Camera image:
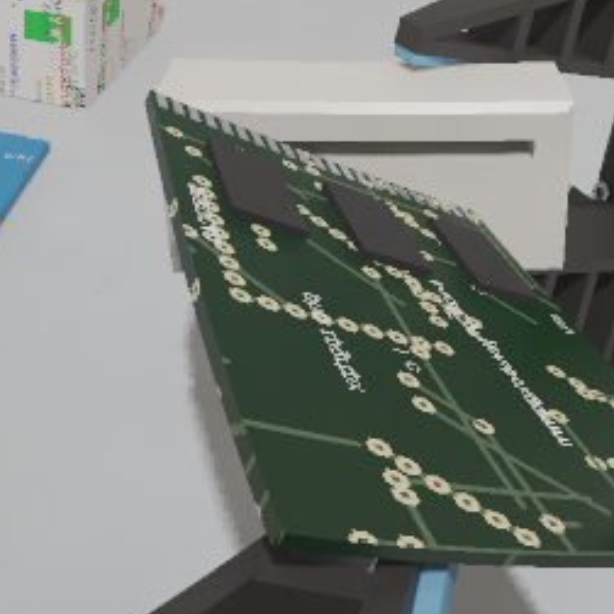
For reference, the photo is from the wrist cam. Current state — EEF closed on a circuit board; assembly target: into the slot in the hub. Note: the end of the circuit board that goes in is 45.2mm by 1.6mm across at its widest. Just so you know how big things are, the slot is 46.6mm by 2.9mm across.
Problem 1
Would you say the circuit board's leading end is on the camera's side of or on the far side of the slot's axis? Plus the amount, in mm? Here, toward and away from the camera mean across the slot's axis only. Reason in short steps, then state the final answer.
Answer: Leading end at (320, 163), slot at (361, 151)
Gap along the axis ≈ 12.3 mm
Pushed straight in, it lands at (323, 121)
Its miss has a component of 28.2 px towards the camera
Scale that way ≈ 6.85 px/mm
Offset = 28.2 / 6.85 = 4.1 mm
Answer: 4.1 mm to the camera's side
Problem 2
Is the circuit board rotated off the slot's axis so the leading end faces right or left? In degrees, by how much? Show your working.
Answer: Leading end at (320, 163)
50 mm back along its center line: (495, 438)
If it were straight, that would be at (306, 459)
The difference has a component of 192.2 px right
At about 13.26 px/mm, that's 192.2 / 13.26 = 14.5 mm
Its rear end leans asin(14.5 / 50) = 17° that way, so its leading end points left
Answer: 17 degrees left
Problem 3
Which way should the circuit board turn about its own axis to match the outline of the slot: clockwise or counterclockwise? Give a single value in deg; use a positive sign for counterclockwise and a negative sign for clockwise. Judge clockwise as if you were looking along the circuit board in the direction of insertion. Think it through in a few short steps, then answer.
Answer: Across its leading end, its midline runs from (317, 168) to (323, 157)
Matched to the slot, that would run from (320, 169) to (320, 157)
So it's rolled about 29° clockwise
Answer: 29
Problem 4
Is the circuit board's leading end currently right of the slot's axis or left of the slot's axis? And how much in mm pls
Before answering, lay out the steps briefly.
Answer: Leading end at (320, 163), slot at (361, 151)
Gap along the axis ≈ 12.3 mm
Pushed straight in, it lands at (323, 121)
Its miss has a component of 39.0 px left
Scale that way ≈ 7.54 px/mm
Offset = 39.0 / 7.54 = 5.2 mm
Answer: 5.2 mm left
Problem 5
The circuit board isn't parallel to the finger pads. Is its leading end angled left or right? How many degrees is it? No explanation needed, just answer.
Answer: 31 degrees left
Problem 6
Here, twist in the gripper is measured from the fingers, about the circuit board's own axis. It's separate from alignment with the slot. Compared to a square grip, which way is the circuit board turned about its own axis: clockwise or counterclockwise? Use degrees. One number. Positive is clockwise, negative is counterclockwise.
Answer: 29
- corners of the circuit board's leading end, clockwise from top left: (152, 90), (471, 209), (465, 220), (147, 102)
